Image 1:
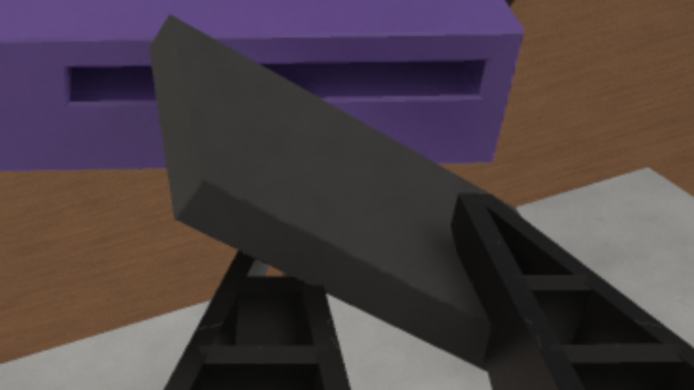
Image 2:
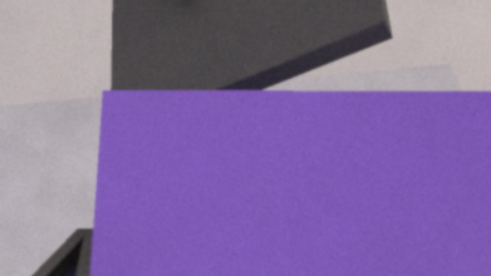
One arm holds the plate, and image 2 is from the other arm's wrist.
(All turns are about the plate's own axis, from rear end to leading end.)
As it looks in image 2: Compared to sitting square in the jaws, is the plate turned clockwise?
no
